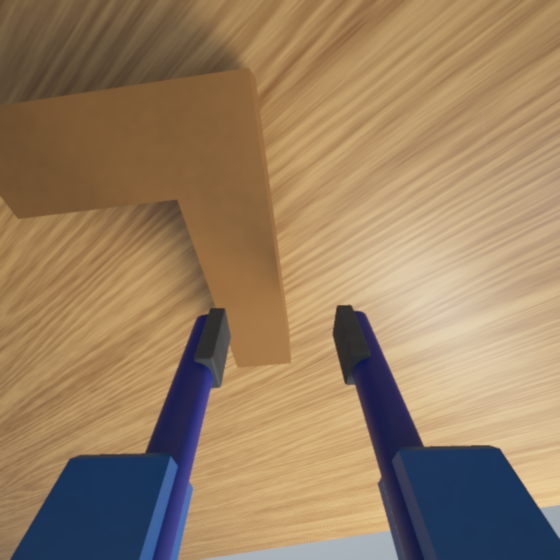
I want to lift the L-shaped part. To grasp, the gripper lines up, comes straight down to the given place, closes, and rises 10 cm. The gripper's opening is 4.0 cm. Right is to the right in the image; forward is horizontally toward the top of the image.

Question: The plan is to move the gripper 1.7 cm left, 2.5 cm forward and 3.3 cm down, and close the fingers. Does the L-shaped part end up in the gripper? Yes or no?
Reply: Yes
